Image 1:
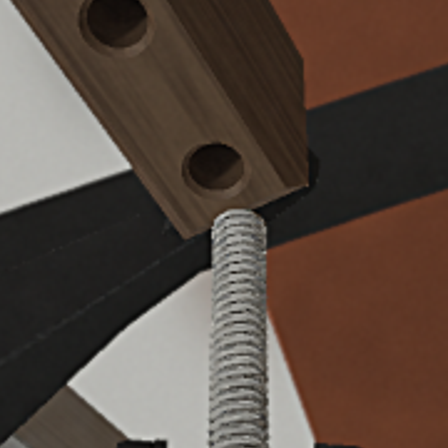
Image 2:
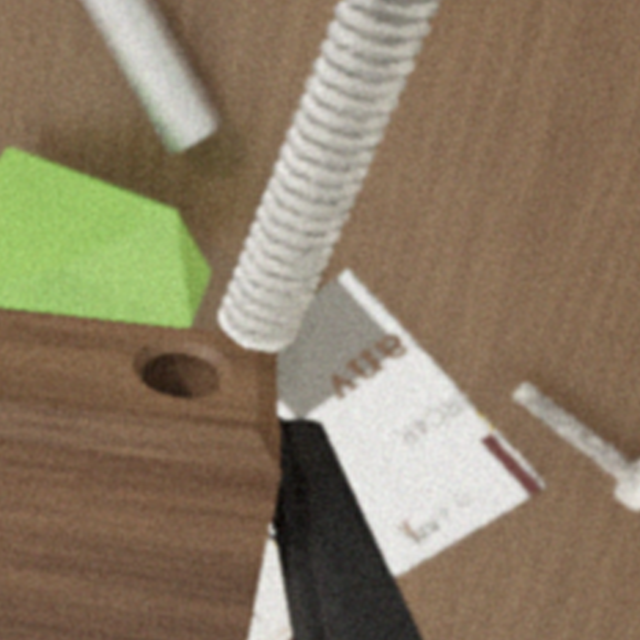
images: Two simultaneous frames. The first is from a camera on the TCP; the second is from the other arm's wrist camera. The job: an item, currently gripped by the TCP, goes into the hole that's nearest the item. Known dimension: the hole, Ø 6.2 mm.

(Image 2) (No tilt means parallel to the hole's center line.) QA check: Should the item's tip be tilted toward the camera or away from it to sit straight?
The tip should be tilted 4° toward the camera.
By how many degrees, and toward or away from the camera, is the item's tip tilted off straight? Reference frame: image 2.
4 degrees, away from the camera.
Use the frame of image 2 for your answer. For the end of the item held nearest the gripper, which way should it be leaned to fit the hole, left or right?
left
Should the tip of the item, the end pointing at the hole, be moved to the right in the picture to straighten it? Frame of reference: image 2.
Yes
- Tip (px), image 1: (239, 225)
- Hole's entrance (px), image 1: (216, 171)
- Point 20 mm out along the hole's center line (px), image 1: (209, 285)
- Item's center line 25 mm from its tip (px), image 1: (238, 415)
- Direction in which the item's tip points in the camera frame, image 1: [0.00, -0.80, 0.60]
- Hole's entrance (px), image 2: (182, 368)
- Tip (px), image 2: (255, 327)
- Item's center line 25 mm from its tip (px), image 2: (379, 26)
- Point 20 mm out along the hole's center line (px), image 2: (212, 129)
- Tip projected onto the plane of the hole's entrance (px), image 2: (248, 373)
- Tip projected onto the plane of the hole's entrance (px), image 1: (240, 203)
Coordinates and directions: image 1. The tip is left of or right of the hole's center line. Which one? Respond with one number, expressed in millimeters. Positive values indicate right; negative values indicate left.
2.9
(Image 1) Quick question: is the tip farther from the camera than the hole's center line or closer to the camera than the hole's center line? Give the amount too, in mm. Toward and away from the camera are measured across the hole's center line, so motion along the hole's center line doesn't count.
Farther, 4.2 mm
